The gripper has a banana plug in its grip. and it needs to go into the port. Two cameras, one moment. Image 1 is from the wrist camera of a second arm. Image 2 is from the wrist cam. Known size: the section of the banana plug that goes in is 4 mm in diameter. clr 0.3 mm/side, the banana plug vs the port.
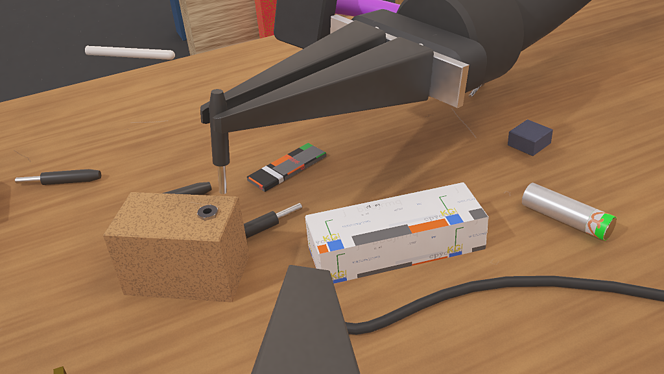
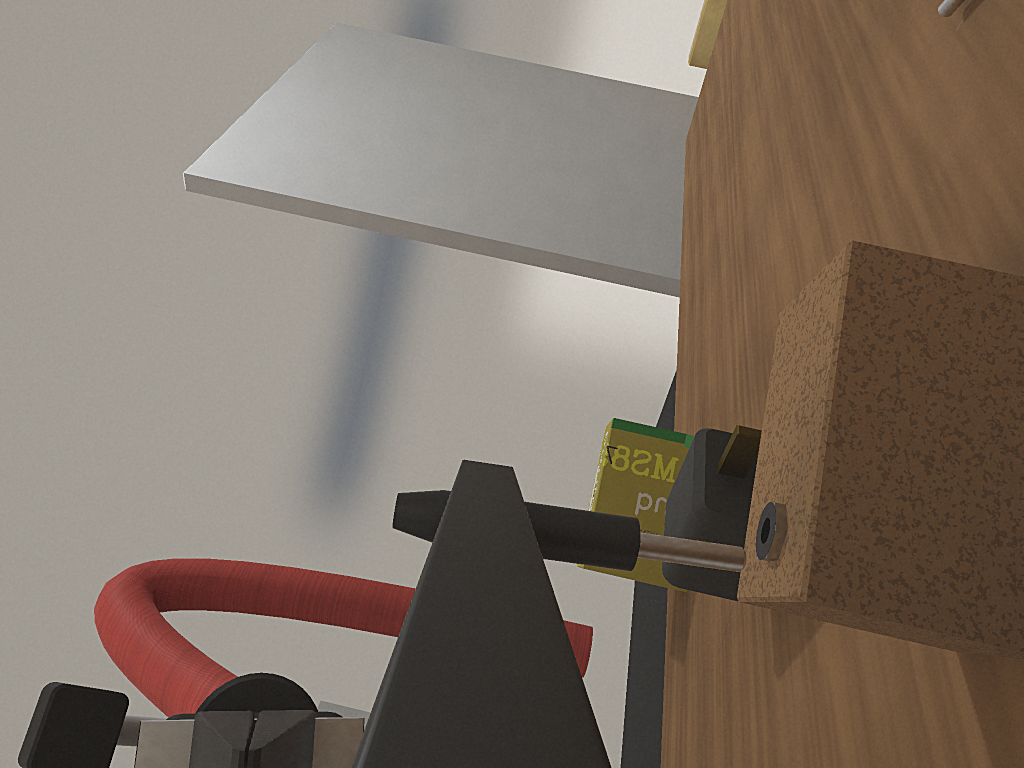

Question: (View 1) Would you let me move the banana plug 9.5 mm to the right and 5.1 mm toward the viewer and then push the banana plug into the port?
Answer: No. That move goes the wrong way. Swing the banana plug's tail end 7° to the left and 2° toward the viewer, pivoting on its leading end. Move the banana plug 9.5 mm to the left and 5.1 mm toward the viewer. Then push it straight in.
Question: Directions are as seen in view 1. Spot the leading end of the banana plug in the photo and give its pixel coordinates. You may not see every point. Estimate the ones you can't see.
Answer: [223, 192]
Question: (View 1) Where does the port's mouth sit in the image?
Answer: [207, 211]
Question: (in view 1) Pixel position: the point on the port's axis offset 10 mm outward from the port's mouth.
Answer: [203, 195]
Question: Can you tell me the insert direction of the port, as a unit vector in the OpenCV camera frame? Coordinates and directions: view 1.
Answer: [0.07, 0.80, 0.59]
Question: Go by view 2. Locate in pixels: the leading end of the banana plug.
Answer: [743, 559]
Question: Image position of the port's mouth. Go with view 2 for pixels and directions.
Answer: [765, 530]
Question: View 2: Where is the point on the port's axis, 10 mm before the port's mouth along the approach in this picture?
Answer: [708, 517]
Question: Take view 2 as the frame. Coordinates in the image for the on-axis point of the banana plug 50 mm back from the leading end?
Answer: [432, 515]
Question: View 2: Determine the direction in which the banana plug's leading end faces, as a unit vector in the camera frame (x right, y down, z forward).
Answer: [0.99, 0.15, 0.07]
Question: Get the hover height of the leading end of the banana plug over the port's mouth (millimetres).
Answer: 5.4 mm
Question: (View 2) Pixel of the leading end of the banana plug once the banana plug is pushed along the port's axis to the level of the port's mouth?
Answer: [776, 567]
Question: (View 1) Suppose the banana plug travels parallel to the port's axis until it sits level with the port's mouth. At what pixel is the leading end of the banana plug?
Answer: [224, 201]
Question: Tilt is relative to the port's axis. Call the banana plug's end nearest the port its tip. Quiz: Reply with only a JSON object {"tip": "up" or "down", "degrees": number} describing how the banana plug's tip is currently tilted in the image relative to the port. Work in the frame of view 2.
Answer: {"tip": "up", "degrees": 4}
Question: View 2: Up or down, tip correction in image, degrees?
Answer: Down 4°
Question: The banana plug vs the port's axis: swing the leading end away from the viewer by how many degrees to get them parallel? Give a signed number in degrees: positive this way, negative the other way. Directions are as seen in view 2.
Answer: -6
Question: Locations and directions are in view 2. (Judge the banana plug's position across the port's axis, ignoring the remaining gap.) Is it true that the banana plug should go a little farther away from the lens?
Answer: Yes
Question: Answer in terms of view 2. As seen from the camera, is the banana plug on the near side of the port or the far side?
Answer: near
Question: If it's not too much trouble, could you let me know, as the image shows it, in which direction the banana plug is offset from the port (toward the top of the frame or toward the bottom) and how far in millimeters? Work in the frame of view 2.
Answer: Toward the bottom of the frame, 5.5 mm
